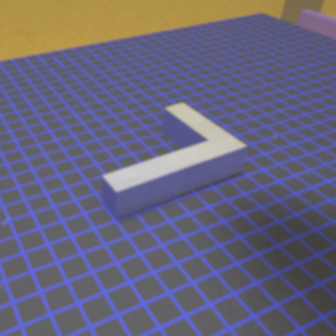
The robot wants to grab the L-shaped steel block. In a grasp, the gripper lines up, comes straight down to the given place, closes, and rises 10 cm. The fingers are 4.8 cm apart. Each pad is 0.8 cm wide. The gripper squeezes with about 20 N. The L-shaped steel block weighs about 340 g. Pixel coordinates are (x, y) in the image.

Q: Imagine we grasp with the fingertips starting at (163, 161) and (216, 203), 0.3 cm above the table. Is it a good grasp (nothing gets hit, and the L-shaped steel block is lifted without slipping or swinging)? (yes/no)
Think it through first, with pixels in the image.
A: Way in: clear.
The fingers overlap it by 1.6 cm from their tips.
Width at the pads: 1.5 cm
Once gripped, the pads press on it head-on.
Weight: about 340 g
Center of mass: (182, 158), 1.1 cm horizontally from the middle of where it's gripped
The pads can hold that.
Answer: yes
